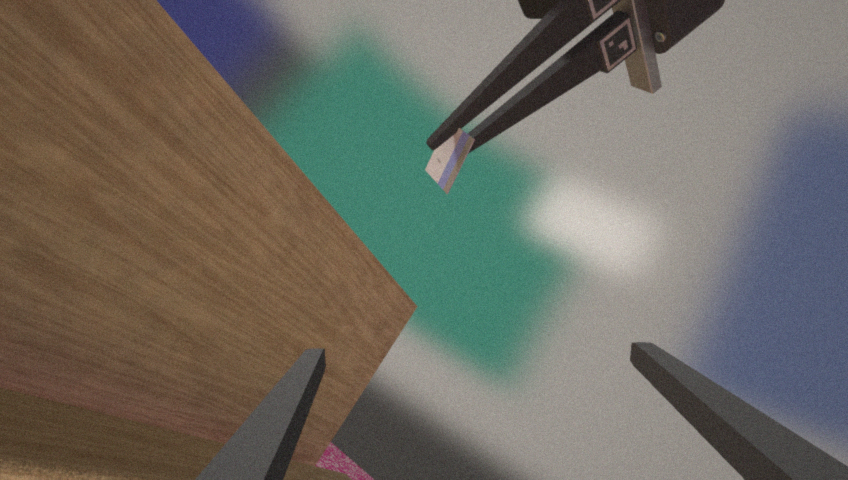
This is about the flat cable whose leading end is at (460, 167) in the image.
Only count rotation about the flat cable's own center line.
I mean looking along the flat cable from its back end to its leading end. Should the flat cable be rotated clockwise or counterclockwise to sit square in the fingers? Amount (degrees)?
30° counterclockwise
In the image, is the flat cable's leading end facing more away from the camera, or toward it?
toward
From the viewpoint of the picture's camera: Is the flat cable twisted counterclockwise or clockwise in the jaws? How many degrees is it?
30° counterclockwise
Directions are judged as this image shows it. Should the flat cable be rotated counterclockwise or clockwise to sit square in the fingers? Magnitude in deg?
30° clockwise
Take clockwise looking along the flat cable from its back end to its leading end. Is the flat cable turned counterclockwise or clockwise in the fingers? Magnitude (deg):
30° clockwise
